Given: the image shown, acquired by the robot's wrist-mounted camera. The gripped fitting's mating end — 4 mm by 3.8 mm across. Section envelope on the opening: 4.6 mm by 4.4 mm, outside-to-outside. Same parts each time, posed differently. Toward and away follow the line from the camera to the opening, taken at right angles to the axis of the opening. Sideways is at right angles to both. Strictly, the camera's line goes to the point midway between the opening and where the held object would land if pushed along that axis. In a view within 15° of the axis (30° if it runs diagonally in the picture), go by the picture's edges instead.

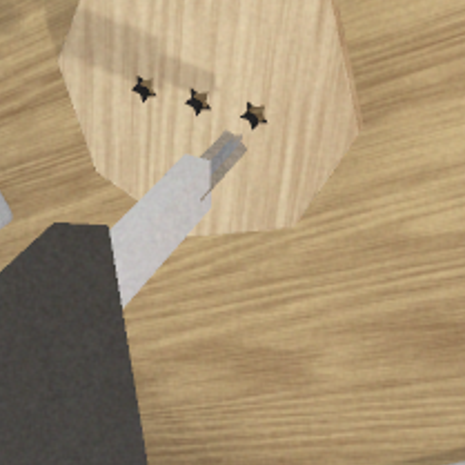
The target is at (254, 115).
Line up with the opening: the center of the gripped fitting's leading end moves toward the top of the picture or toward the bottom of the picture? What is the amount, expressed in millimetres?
0.1 mm up
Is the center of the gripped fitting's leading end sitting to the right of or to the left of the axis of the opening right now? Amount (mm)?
1.1 mm right
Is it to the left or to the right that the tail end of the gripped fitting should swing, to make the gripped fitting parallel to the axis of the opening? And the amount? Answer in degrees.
5° right
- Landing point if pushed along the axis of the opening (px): (261, 117)
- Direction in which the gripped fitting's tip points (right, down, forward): [0.47, -0.60, 0.65]
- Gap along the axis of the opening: 10.4 mm

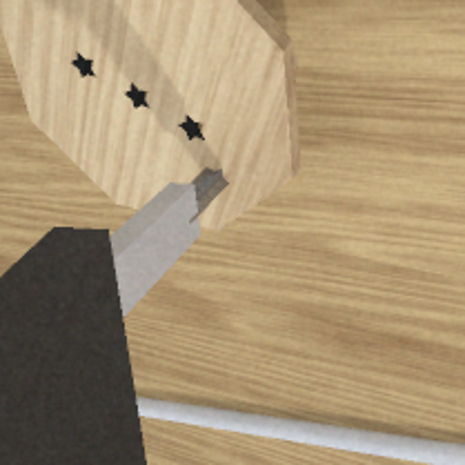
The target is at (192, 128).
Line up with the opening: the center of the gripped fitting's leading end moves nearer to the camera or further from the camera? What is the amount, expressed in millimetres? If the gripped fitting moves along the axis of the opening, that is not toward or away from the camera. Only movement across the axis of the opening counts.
3.5 mm nearer
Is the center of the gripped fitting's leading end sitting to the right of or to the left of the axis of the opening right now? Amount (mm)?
7.1 mm right
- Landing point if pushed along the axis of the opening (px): (218, 175)
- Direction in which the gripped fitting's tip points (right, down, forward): [0.40, -0.49, 0.77]
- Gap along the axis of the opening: 0.7 mm

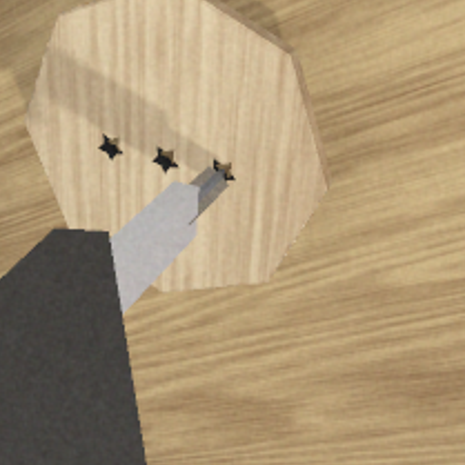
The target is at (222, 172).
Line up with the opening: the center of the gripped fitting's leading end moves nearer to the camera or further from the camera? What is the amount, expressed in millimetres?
0.0 mm
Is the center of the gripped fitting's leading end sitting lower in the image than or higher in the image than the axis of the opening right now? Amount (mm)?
0.0 mm
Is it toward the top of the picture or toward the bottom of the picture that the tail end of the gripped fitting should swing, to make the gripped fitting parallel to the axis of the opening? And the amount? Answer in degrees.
0°
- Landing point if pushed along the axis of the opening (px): (222, 172)
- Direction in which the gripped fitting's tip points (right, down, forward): [0.40, -0.49, 0.77]
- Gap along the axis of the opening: 2.0 mm

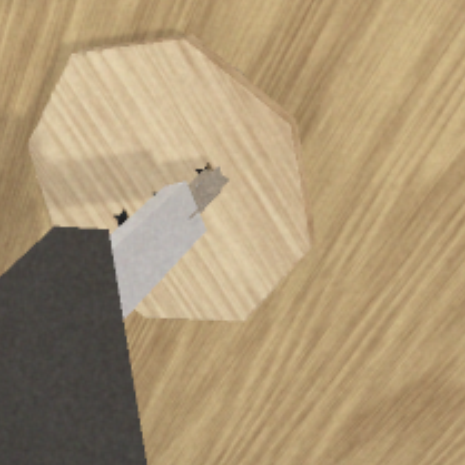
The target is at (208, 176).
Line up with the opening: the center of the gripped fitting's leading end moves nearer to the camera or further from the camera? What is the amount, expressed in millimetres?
3.8 mm further
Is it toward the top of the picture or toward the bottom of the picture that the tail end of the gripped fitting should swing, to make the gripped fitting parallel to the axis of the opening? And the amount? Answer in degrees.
0°
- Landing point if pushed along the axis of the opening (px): (228, 166)
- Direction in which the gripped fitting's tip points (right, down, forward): [0.40, -0.49, 0.77]
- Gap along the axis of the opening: 4.6 mm

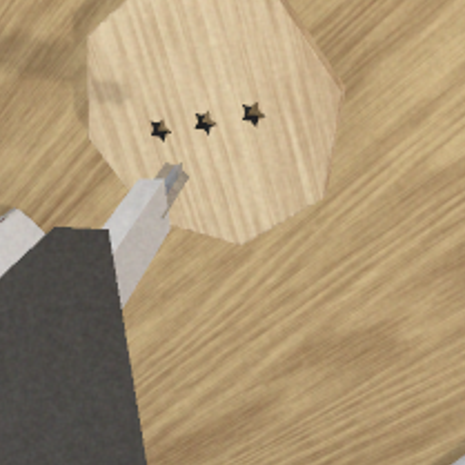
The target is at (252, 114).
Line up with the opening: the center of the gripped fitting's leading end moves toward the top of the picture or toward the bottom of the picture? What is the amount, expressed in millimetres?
0.6 mm up
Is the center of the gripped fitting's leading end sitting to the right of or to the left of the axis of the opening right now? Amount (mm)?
2.3 mm left
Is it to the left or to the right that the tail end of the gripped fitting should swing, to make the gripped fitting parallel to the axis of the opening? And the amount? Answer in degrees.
10° left
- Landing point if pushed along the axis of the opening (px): (240, 115)
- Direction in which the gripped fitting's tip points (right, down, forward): [0.24, -0.52, 0.82]
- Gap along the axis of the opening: 25.0 mm

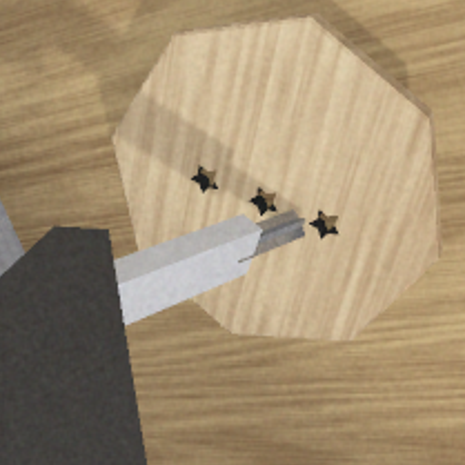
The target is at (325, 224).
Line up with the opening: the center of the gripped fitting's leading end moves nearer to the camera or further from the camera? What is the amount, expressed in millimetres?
2.2 mm nearer
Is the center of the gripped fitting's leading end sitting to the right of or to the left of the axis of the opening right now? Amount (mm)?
3.1 mm left
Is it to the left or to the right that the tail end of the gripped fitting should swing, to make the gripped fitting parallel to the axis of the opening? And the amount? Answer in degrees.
20° right
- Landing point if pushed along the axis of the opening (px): (298, 221)
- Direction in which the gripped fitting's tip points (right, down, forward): [0.70, -0.30, 0.64]
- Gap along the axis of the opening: 0.9 mm

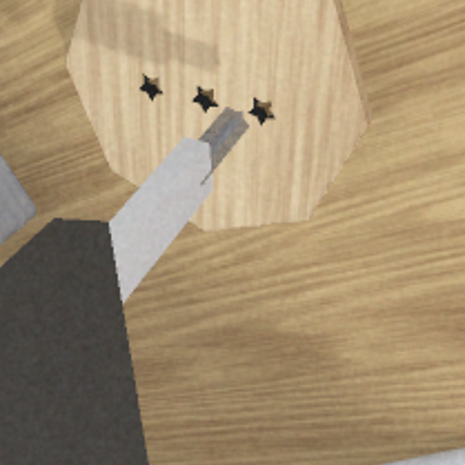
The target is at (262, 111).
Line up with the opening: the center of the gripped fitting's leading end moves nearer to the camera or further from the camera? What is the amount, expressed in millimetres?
2.9 mm further
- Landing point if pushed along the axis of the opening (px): (265, 89)
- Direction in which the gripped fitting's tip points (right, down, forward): [0.47, -0.66, 0.58]
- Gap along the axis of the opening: 10.2 mm

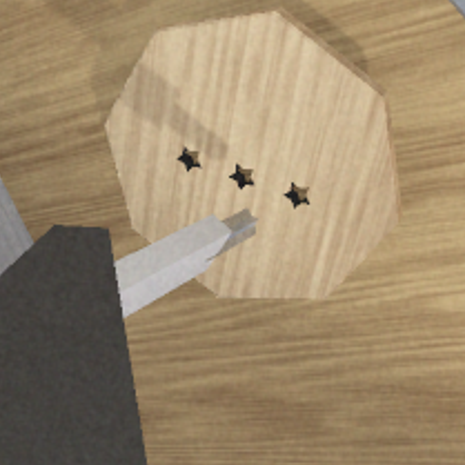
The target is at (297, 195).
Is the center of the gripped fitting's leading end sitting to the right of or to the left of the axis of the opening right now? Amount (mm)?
3.3 mm left
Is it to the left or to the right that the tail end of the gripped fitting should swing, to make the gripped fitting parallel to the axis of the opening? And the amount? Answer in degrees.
12° right
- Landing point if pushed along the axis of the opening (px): (274, 189)
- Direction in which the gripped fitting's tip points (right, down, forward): [0.53, -0.33, 0.78]
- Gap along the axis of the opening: 11.4 mm
